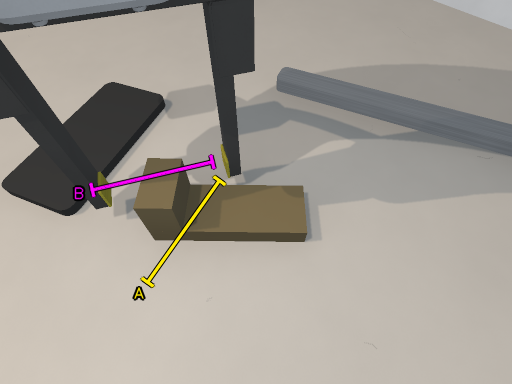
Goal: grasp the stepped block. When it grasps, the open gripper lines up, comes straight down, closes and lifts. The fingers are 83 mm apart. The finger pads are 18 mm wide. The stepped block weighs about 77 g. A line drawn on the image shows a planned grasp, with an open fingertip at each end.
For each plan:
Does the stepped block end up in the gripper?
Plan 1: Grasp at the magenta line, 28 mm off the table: Yes
